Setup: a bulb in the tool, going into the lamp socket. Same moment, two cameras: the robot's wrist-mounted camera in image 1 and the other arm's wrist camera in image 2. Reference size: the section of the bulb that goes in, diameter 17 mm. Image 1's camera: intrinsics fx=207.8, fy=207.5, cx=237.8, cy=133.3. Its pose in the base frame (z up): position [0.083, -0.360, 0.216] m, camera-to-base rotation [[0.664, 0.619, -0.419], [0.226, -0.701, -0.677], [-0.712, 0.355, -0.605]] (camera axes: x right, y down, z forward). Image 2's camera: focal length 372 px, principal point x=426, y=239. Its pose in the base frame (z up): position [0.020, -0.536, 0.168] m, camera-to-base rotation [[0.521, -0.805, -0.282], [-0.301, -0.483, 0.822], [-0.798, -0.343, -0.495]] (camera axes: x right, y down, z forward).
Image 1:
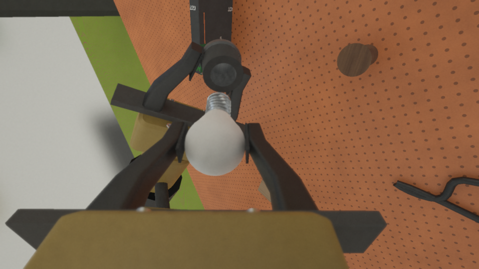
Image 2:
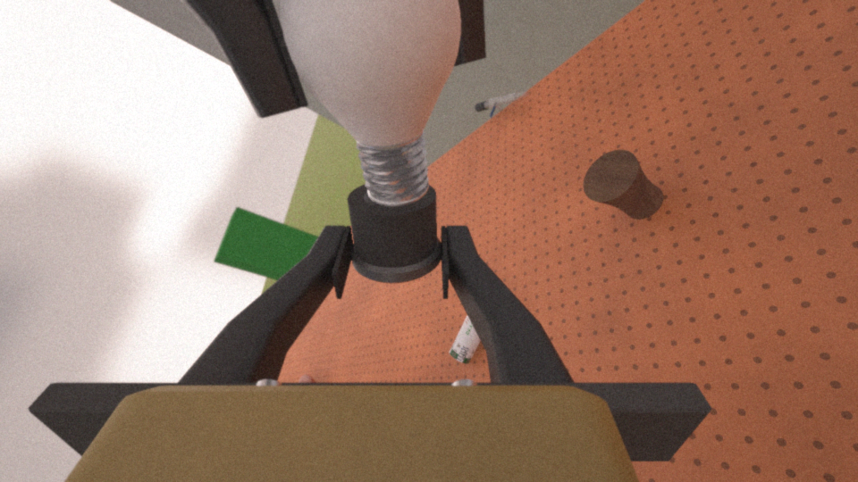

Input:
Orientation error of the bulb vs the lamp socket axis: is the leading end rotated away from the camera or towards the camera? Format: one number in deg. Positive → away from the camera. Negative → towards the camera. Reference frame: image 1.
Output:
-6

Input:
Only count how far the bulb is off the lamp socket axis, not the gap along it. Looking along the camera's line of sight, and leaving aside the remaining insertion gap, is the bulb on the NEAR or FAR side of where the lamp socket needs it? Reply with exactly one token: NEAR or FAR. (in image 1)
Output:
FAR

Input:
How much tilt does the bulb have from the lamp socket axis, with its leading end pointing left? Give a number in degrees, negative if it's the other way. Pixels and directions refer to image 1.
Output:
-8

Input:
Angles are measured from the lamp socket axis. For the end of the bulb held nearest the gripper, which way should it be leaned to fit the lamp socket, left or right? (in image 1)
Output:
right

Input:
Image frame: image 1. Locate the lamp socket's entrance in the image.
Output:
x=223, y=75

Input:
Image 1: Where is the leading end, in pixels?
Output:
x=219, y=100

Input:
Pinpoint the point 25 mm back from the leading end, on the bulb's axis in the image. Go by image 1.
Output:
x=216, y=128

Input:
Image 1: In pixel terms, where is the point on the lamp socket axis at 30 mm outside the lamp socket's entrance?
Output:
x=228, y=101

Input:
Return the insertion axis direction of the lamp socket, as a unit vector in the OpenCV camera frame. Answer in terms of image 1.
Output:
[-0.14, -0.71, 0.69]

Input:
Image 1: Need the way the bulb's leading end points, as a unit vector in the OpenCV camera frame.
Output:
[0.00, -0.79, 0.61]

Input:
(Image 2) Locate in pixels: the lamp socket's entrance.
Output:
x=392, y=195

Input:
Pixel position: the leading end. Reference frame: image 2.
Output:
x=398, y=189

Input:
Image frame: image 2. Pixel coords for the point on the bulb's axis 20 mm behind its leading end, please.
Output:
x=386, y=117

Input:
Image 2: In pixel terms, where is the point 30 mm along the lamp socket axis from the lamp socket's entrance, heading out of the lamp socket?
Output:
x=383, y=94

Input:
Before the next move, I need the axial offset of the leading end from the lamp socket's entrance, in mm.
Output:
8.2

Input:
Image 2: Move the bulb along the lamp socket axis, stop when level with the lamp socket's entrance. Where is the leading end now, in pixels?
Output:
x=400, y=216

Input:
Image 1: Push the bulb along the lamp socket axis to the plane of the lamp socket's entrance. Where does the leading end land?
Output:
x=218, y=93
